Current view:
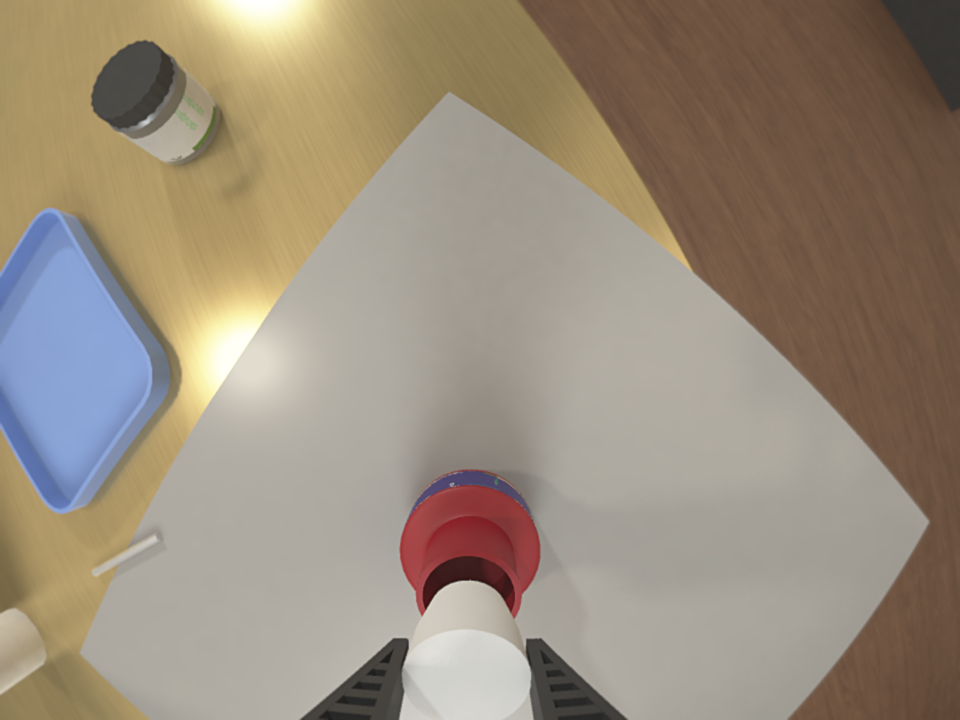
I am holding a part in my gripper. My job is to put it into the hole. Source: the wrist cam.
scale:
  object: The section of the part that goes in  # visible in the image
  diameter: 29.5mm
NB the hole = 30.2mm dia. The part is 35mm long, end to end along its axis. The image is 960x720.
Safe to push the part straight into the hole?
Yes. It's lined up and straight, so guide it straight in.
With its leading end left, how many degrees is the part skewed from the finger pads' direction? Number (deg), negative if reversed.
0
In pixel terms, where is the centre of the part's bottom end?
(468, 614)
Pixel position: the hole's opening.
(468, 597)
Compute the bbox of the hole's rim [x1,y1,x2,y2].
[422, 556, 515, 635]
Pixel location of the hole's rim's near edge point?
(470, 556)
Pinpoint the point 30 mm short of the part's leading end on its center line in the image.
(466, 669)
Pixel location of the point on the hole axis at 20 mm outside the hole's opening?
(467, 627)
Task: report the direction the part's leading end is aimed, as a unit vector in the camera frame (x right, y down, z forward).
[-0.01, 0.00, 1.00]
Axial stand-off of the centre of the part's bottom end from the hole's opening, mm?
11.9 mm
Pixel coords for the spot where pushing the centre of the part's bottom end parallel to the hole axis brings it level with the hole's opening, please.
(468, 597)
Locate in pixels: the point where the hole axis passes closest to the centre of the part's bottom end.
(468, 614)
